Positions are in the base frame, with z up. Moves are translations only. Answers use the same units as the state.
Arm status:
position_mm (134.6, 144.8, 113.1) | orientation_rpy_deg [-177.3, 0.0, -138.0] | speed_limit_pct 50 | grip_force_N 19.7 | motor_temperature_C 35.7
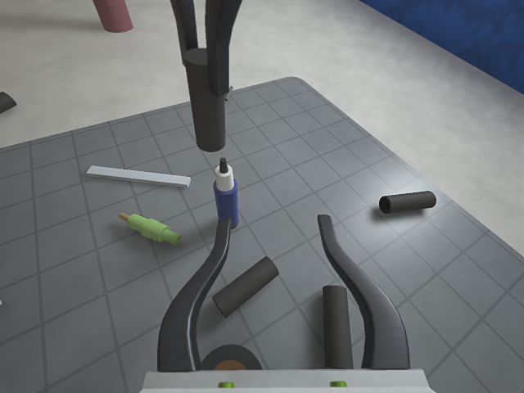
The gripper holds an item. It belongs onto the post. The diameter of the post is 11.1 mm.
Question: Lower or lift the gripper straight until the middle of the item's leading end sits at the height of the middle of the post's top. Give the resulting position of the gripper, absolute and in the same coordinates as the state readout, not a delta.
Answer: (134.6, 144.8, 104.1)
